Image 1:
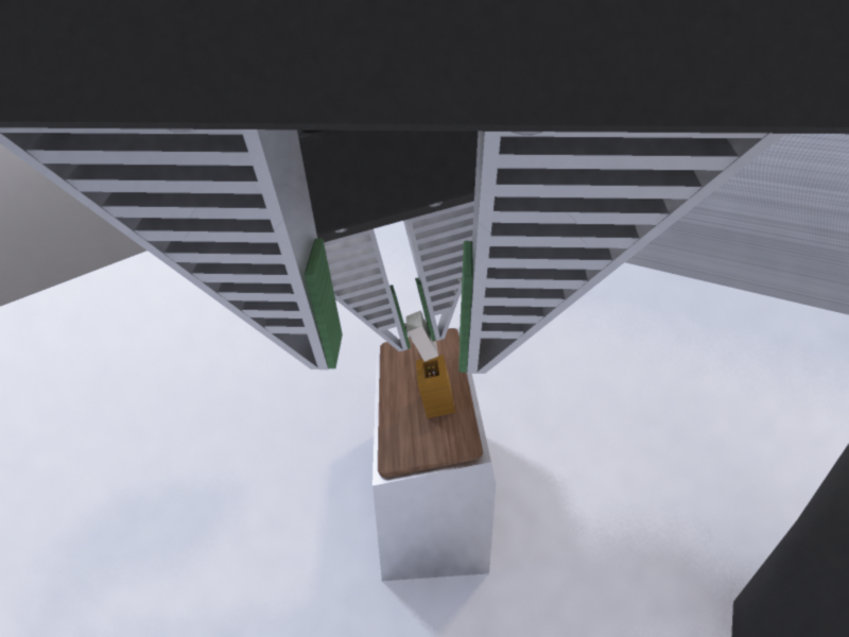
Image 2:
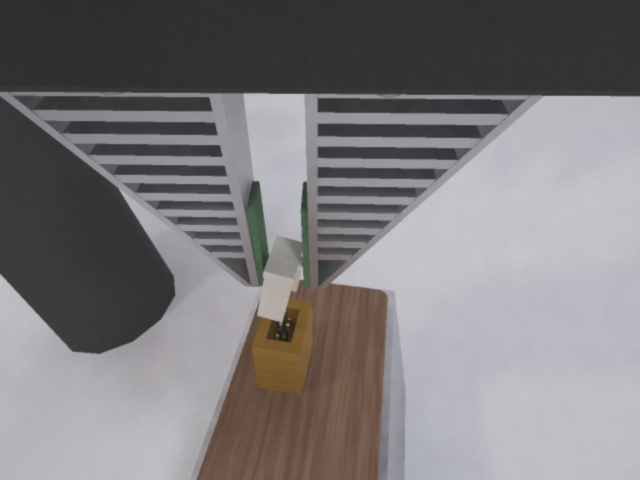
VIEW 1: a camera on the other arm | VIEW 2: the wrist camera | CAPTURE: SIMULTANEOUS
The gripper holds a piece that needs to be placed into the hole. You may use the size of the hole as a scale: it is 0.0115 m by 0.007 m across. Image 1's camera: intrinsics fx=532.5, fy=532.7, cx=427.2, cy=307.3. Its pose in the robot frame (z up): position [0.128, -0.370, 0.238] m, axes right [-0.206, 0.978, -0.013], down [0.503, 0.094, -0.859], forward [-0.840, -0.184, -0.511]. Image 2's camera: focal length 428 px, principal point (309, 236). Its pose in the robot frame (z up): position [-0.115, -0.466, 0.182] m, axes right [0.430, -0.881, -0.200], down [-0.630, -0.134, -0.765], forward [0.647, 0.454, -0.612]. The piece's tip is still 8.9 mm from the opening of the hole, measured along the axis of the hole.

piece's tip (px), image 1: (430, 351)
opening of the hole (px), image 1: (430, 369)
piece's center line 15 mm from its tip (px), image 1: (416, 325)
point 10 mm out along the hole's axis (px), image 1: (426, 351)
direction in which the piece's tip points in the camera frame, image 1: [0.40, 0.77, 0.49]
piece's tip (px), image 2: (274, 303)
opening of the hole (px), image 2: (283, 323)
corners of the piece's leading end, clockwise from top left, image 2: (267, 284), (291, 290), (281, 323), (256, 316)
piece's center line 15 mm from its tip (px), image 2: (283, 263)
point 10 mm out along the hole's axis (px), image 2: (281, 299)
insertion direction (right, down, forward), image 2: [0.01, 0.76, 0.65]
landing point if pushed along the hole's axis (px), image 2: (276, 324)
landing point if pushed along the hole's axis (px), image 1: (434, 367)

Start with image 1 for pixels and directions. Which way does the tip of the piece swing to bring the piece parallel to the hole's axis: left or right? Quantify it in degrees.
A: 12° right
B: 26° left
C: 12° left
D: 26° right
C

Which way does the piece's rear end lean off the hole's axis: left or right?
left

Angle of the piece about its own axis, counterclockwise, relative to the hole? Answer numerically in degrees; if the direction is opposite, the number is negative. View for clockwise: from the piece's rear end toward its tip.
0

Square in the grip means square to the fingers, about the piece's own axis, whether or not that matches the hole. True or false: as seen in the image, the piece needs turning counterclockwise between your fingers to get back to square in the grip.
True

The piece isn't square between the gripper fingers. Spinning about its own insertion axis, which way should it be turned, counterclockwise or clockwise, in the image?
counterclockwise

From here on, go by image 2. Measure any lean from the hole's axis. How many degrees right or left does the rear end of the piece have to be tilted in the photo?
11° left.

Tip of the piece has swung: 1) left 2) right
1

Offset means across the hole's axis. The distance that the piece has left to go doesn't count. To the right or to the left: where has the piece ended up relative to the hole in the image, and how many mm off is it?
To the left, 1.8 mm

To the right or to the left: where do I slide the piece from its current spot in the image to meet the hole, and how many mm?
To the right, 1.8 mm
